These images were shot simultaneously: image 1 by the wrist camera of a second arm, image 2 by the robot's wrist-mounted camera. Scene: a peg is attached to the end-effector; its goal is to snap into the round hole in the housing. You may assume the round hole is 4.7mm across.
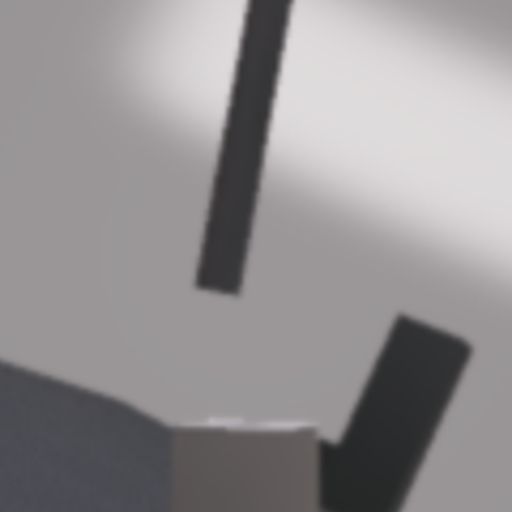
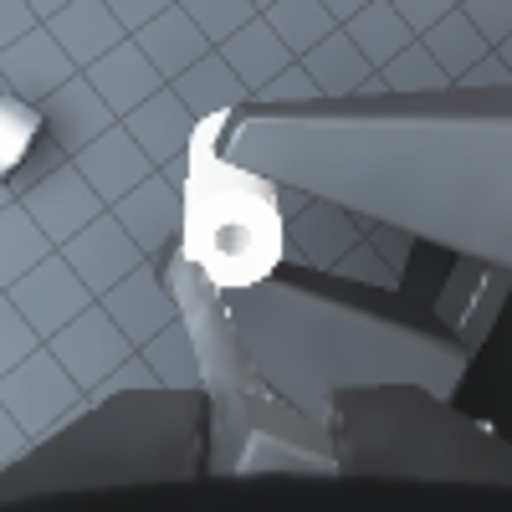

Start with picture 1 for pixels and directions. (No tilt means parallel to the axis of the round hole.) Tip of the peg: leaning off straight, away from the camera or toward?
Away
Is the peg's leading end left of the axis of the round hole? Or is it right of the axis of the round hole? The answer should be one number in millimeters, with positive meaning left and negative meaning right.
2.7
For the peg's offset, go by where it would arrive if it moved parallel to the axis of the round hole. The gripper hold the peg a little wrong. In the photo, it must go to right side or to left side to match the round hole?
Right side
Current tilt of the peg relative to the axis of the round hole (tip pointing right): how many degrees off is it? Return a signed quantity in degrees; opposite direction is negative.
-9.4
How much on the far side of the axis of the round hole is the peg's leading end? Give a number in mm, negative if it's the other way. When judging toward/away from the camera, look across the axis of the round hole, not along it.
4.6
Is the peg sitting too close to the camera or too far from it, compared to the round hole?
Too far
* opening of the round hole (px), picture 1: [245, 424]
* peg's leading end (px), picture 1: [216, 291]
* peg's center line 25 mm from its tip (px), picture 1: [264, 34]
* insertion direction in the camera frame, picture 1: [-0.01, 0.99, -0.12]
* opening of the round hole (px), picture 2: [233, 239]
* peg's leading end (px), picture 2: [190, 277]
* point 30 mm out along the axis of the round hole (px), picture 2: [238, 330]
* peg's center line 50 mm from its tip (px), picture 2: [246, 415]
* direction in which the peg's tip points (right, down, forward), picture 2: [-0.18, -0.03, 0.98]
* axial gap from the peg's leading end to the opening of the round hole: 12.0 mm
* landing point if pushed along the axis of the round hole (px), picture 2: [192, 244]
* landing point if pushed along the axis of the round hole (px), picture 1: [214, 421]
